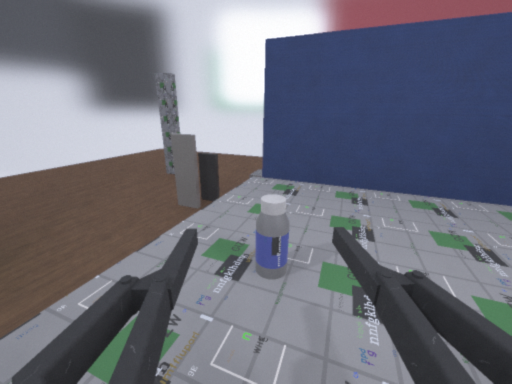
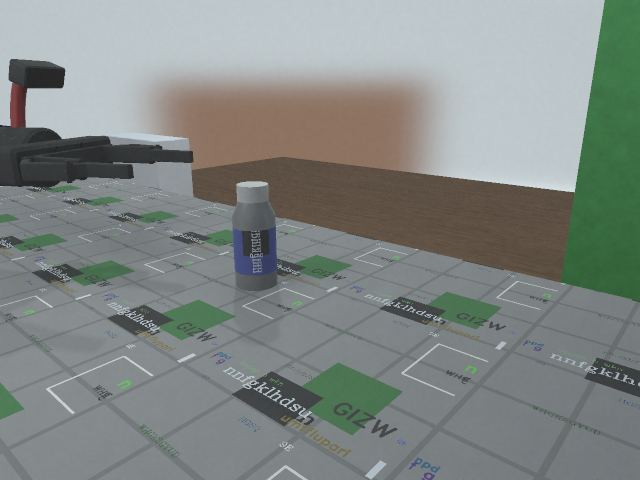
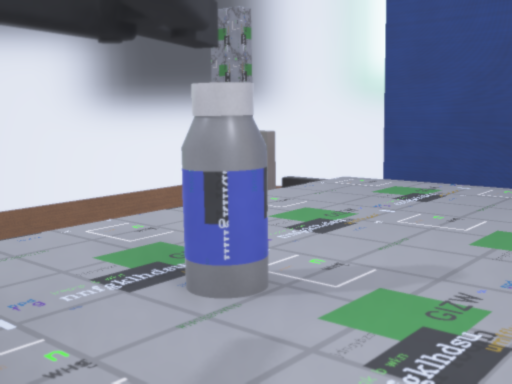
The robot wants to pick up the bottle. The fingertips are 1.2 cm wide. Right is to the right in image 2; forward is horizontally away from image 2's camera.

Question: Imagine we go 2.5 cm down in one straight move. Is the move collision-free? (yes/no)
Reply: yes
